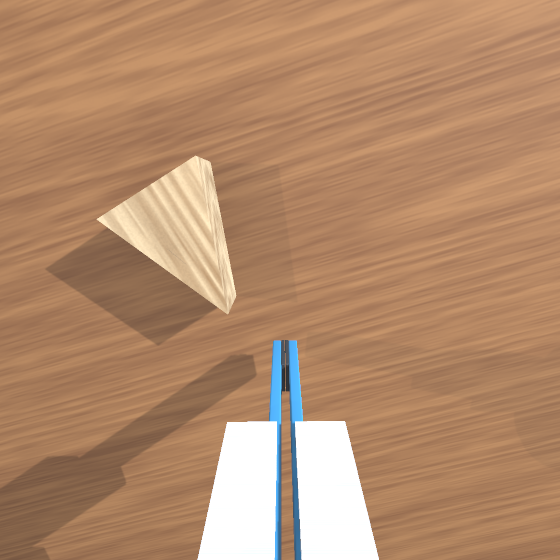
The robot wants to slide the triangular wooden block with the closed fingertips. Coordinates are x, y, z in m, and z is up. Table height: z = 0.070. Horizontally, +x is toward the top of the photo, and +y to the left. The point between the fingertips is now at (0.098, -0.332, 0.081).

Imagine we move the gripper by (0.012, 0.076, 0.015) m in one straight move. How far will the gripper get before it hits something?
All the way

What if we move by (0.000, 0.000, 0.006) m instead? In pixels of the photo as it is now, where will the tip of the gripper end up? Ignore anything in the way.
(285, 360)
